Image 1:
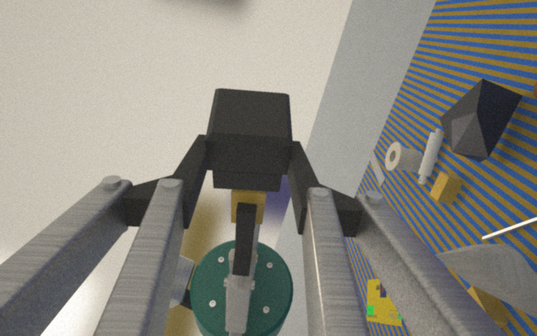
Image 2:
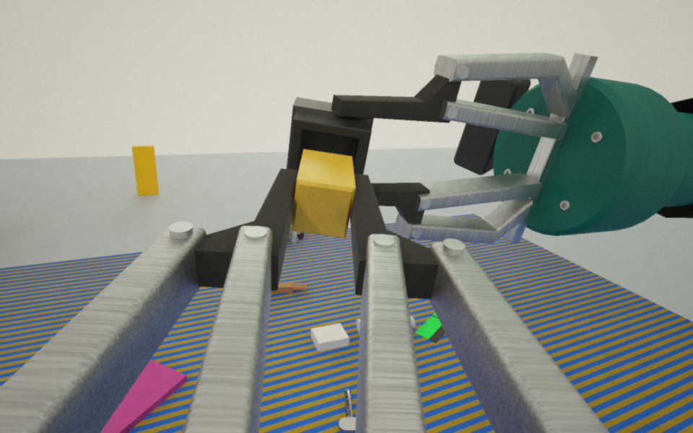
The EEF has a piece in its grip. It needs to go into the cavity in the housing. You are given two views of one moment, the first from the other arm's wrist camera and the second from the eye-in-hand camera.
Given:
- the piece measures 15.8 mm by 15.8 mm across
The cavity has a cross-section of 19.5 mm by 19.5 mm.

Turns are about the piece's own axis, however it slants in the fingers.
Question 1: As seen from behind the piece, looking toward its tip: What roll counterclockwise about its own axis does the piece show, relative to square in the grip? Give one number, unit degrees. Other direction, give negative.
-4
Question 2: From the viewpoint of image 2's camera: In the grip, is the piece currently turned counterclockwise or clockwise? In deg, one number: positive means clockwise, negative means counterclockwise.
+4
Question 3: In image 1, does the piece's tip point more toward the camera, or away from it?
Toward
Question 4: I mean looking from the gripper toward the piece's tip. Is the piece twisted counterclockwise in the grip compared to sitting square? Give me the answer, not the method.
No
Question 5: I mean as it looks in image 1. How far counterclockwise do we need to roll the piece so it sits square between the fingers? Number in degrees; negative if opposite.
-4
